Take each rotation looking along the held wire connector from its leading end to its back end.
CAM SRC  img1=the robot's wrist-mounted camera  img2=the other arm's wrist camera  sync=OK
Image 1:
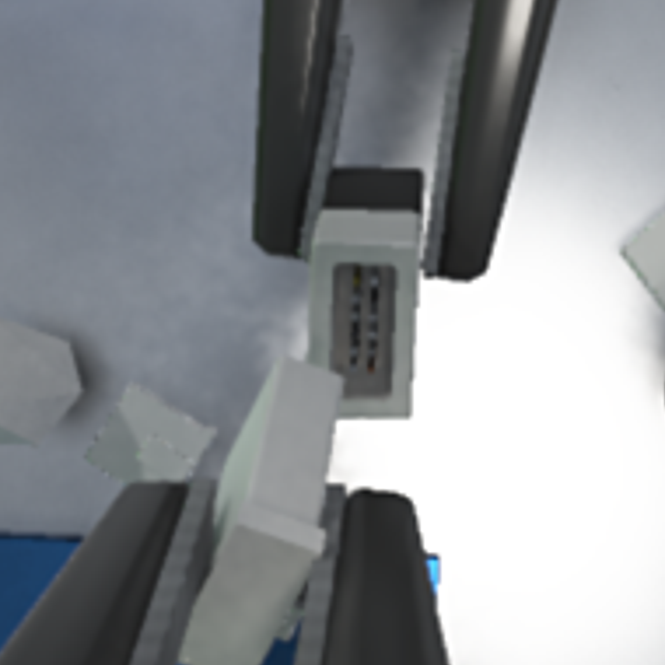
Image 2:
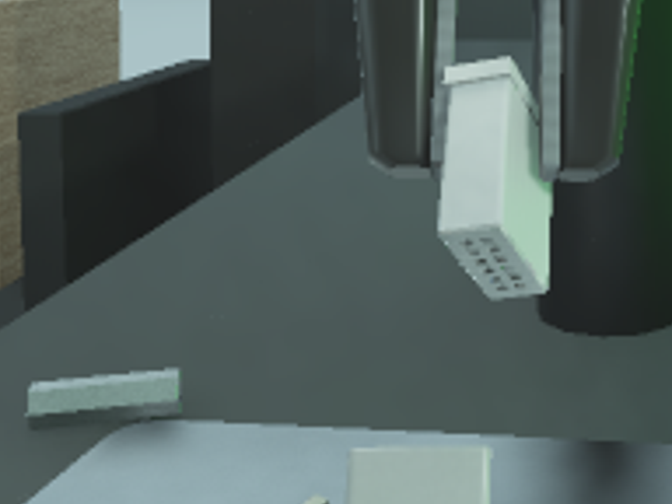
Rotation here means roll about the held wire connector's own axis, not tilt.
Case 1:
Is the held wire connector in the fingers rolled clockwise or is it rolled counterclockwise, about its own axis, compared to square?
Counterclockwise
